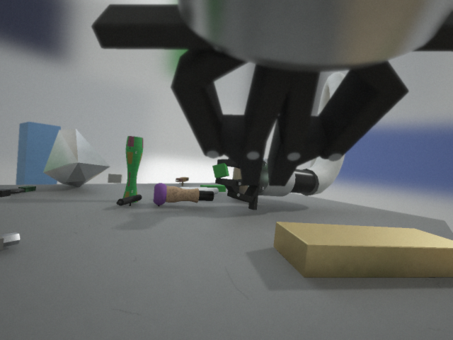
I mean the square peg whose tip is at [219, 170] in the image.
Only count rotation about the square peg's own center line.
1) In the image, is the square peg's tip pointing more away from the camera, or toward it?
toward

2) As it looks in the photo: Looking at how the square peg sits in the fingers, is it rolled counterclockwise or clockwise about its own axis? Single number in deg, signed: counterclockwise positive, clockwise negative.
18

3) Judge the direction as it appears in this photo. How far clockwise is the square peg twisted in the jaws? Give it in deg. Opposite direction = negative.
-18

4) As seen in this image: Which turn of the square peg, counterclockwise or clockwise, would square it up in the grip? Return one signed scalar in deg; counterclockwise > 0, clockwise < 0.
-18
